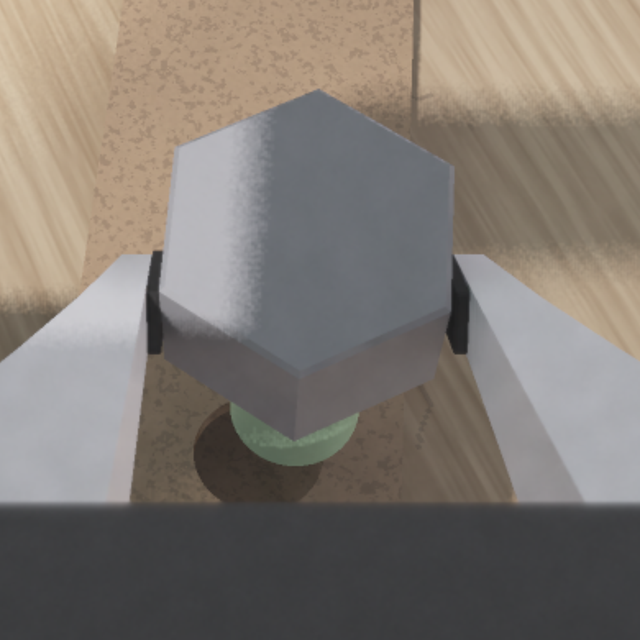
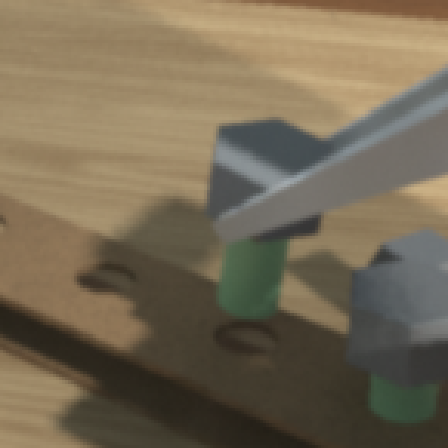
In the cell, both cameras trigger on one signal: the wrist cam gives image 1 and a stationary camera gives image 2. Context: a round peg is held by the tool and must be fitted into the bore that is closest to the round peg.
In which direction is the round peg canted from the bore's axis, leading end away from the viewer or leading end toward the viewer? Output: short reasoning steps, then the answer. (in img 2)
Leading end at [247, 300]
30 mm back along its center line: [266, 193]
If it were straight, that would be at [254, 185]
The difference has a component of 6.3 px toward the viewer
At about 2.09 px/mm, that's 6.3 / 2.09 = 3.0 mm
Its top leans asin(3.0 / 30) = 6° that way, so its leading end points away from the viewer
Answer: away
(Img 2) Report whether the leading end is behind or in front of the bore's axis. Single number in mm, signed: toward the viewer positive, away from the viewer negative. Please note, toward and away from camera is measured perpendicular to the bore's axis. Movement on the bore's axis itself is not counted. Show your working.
Img 2: leading end at [247, 300], bore at [246, 337]
Img 1: leading end at [294, 405], bore at [258, 453]
Let g be the gap along the axis, d the offset away from img 2's camera, and s the offset to the right in img 2
s ≈ -0.1 mm
In img 2 it looks 8.5 mm out along the axis: 0.85 g + 0.53 d = 8.5
In img 1 it looks 3.3 mm across the axis (right is positive): 0.82 d + 0.58 s = 3.3
Solving: g = 7.4 mm, d = 4.1 mm
Answer: -4.1
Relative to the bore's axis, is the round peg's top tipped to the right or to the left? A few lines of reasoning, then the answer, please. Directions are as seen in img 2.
Leading end at [247, 300]
30 mm back along its center line: [266, 193]
If it were straight, that would be at [254, 185]
The difference has a component of 11.8 px to the right
At about 4.51 px/mm, that's 11.8 / 4.51 = 2.6 mm
Its top leans asin(2.6 / 30) = 5° that way, so its leading end points to the left
Answer: right
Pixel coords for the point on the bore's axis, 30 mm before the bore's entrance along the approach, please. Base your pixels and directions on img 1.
[276, 308]
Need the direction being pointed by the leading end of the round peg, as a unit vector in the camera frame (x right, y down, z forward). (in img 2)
[-0.08, 0.88, 0.47]
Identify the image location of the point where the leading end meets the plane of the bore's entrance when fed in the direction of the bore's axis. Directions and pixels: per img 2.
[246, 328]
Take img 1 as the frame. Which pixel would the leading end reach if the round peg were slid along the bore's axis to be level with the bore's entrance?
[289, 438]
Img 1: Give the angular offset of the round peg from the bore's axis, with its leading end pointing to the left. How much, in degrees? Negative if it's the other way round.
-2
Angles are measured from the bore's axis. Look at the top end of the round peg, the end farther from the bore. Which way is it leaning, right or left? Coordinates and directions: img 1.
Left
